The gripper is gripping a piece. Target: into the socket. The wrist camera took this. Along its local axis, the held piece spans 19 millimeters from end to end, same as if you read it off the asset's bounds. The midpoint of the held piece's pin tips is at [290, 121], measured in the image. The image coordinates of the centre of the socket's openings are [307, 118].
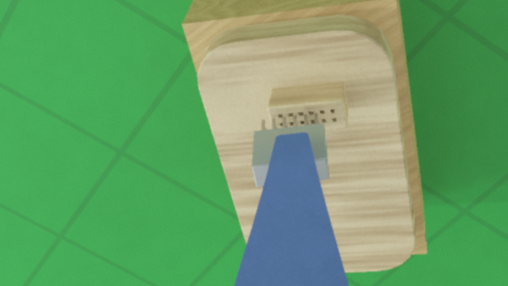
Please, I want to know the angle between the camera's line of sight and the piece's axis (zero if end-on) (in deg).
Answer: 36 deg
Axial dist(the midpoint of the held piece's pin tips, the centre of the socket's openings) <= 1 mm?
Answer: Yes
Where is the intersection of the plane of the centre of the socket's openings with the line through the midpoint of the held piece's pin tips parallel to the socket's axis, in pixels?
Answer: [290, 119]
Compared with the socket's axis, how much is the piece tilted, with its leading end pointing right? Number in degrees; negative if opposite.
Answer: -6
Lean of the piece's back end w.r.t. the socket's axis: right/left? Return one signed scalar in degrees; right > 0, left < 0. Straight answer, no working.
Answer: 6
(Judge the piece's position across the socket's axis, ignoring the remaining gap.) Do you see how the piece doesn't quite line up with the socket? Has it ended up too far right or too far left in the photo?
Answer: It's ended up too far left.
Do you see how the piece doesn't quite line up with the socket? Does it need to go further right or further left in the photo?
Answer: It needs to go further right.
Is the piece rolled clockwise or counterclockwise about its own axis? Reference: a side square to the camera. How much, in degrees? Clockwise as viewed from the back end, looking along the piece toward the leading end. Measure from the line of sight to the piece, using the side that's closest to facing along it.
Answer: Counterclockwise, 8 deg
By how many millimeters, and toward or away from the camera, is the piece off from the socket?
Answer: 1.2 mm away from the camera.
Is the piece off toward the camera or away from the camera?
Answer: away from the camera
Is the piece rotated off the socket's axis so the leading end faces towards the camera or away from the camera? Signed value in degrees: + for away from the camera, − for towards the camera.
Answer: 2
